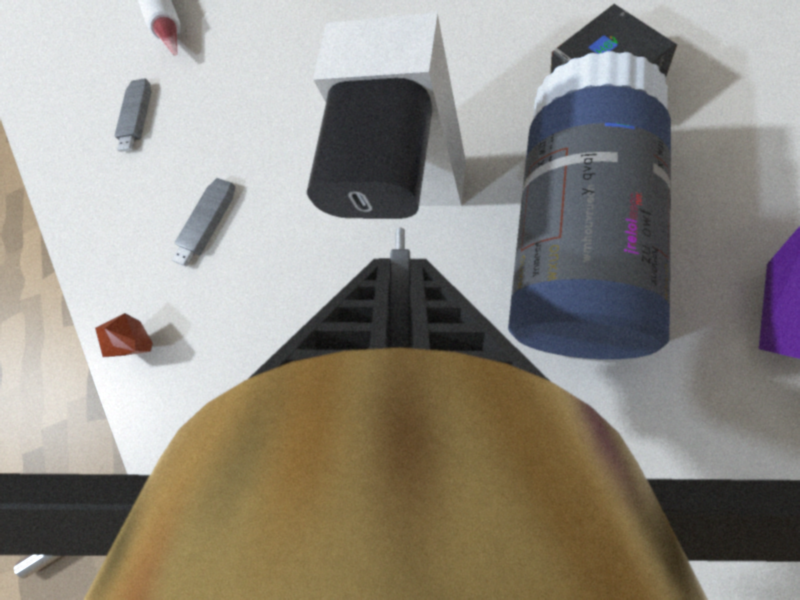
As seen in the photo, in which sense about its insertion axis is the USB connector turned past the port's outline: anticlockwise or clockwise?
clockwise
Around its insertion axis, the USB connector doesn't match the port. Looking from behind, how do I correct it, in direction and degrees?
Counter-clockwise by 13.7°
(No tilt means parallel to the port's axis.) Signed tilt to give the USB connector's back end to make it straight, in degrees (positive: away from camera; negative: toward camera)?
+1.8°
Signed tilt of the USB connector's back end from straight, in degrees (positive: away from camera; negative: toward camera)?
-1.8°
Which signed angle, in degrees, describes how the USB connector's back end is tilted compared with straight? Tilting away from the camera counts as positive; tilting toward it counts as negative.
-1.8°
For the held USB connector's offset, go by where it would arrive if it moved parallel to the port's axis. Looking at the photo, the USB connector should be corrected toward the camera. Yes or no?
Yes
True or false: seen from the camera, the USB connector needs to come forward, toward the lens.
True
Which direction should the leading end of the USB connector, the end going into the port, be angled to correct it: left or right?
right
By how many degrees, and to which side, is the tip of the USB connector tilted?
7.2° to the left
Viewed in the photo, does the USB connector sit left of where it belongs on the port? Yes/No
No
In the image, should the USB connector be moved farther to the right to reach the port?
No
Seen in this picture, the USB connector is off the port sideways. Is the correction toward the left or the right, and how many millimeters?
Toward the left, 12 mm
